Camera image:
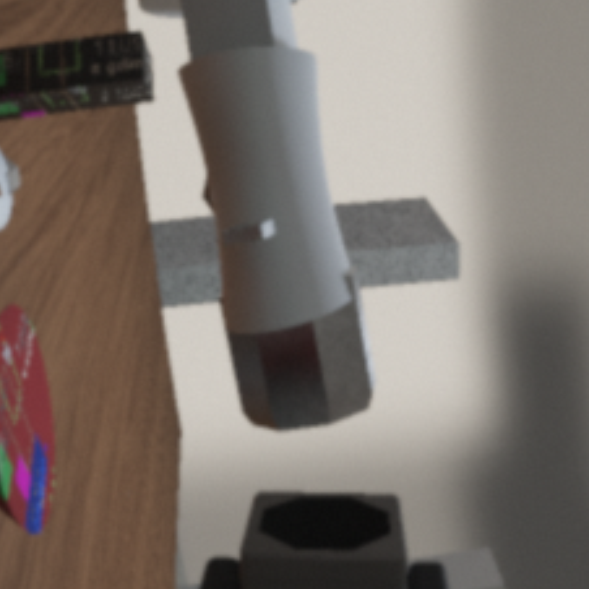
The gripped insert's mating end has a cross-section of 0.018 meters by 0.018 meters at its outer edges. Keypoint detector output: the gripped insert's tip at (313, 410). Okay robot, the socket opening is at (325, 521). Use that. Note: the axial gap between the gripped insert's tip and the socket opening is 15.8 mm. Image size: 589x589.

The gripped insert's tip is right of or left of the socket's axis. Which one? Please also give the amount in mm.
Left, 1.9 mm
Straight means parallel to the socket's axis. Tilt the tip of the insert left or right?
Left
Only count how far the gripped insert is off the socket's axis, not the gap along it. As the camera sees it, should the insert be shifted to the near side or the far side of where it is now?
the near side
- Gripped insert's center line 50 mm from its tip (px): (247, 47)
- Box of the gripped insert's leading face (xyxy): [253, 391, 371, 430]
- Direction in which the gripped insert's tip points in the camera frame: [0.16, 0.97, 0.20]
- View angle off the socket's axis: 65.3°
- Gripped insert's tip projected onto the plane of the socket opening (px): (312, 514)
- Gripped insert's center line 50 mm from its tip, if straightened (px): (320, 40)
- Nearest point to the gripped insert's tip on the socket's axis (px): (326, 415)
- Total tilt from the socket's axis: 11.2°
